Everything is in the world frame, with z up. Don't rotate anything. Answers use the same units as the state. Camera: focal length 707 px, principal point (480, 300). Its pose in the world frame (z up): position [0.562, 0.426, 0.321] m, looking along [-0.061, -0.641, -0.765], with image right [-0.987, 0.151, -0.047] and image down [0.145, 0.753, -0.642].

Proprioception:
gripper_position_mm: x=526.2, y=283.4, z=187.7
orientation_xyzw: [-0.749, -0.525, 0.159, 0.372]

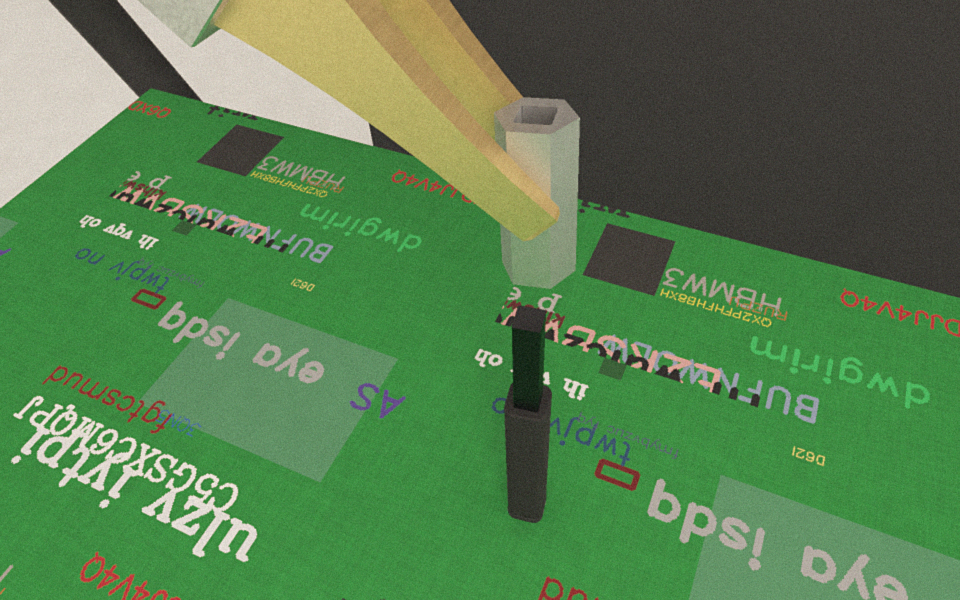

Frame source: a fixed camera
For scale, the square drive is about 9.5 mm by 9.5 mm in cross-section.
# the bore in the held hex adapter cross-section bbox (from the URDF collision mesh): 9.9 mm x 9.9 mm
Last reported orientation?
[-0.749, -0.525, 0.159, 0.372]
